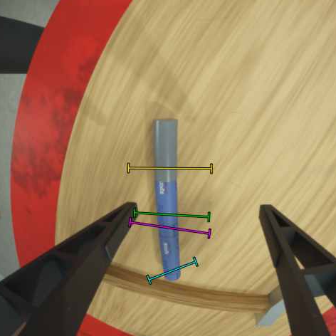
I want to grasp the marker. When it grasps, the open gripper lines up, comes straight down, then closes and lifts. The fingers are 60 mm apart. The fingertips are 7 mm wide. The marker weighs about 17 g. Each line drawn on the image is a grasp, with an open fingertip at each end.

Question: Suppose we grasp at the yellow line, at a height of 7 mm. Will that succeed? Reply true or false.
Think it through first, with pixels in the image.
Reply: Open fingertips: (128, 168) and (211, 168)
Way in: clear.
The fingers overlap it by 9 mm from their tips.
Width at the pads: 16 mm
Once gripped, the pads press on it head-on.
Weight: about 17 g
Center of mass: (167, 213), 36 mm horizontally from the middle of where it's gripped
The pads can hold that.
Answer: true
